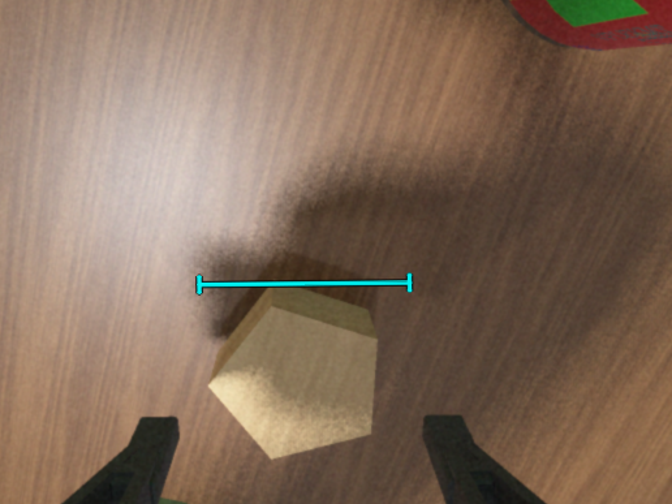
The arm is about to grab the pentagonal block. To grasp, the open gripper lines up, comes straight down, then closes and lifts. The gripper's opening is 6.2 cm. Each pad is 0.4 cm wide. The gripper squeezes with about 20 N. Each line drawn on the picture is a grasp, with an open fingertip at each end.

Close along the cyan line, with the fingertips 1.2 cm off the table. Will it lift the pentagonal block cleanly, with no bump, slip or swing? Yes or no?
No
